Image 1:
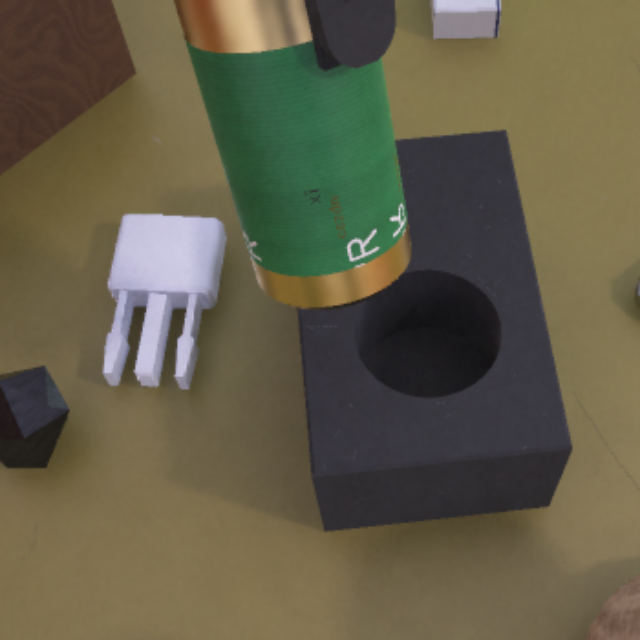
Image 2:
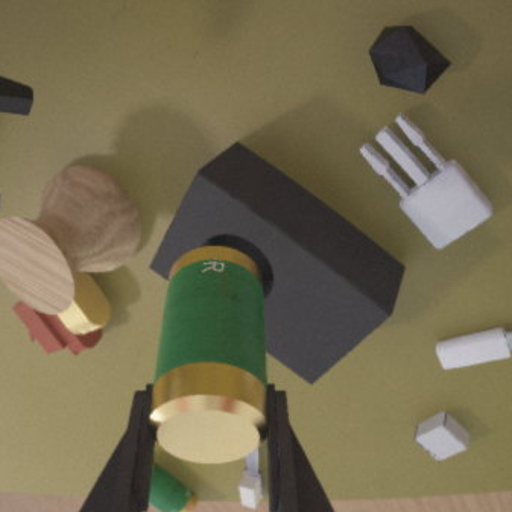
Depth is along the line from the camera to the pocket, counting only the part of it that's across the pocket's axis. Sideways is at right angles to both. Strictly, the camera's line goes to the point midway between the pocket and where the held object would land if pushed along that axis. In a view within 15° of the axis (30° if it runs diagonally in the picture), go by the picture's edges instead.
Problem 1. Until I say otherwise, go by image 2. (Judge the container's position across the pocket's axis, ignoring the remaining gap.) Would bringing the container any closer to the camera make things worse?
Yes
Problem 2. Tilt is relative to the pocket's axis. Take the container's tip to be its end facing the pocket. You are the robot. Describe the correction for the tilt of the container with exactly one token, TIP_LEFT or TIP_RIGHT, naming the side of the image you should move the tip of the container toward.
TIP_RIGHT
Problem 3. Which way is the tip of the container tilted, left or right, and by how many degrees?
Left, 23 degrees
